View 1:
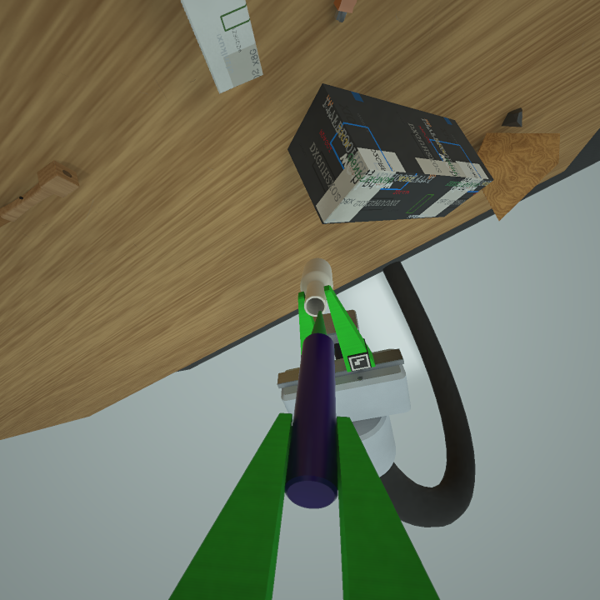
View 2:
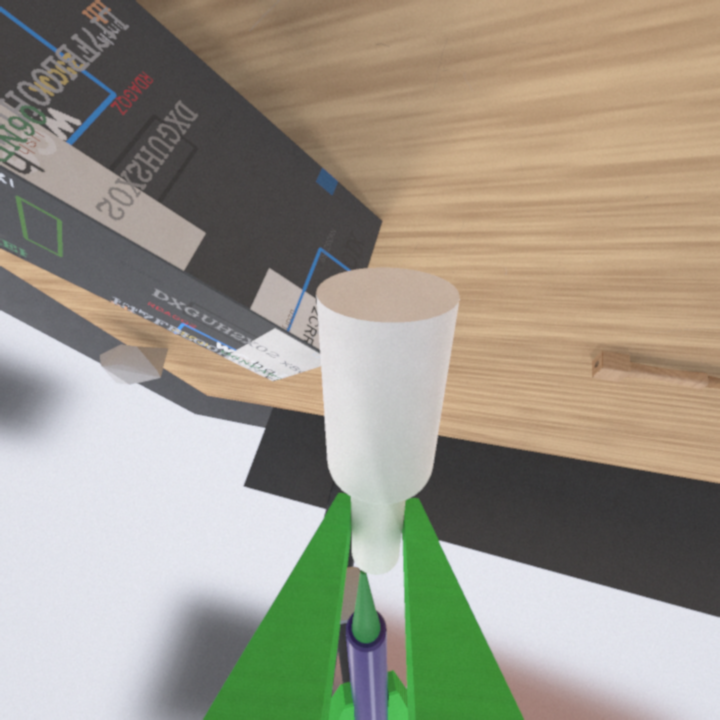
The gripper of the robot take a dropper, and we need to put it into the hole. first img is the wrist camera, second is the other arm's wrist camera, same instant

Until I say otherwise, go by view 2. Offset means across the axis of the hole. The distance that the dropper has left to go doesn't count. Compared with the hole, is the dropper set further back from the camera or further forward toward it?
Further back
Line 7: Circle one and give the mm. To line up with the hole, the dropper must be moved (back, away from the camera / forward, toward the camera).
Forward, toward the camera, 2.5 mm
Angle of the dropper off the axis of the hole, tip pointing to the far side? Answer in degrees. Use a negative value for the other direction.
+7.0
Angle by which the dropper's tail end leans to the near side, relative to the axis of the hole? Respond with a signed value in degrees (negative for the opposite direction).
+7.0
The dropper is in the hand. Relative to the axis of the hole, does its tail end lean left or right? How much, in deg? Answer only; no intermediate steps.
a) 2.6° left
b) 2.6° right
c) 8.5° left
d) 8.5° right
b
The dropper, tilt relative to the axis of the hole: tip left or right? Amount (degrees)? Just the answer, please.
Left, 2.6°
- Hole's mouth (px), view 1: (315, 306)
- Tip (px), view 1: (320, 312)
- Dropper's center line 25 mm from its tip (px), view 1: (318, 334)
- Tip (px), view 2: (363, 571)
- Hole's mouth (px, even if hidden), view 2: (375, 551)
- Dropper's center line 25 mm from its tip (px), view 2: (365, 613)
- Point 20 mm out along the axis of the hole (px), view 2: (374, 582)
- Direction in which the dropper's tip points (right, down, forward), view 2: [-0.04, -0.90, -0.43]
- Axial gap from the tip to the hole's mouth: 17.9 mm
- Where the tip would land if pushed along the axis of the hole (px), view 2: (363, 543)
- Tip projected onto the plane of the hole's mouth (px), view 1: (320, 301)
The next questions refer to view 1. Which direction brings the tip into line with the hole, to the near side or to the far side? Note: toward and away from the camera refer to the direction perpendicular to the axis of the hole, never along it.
Far side
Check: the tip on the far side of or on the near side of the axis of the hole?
Near side
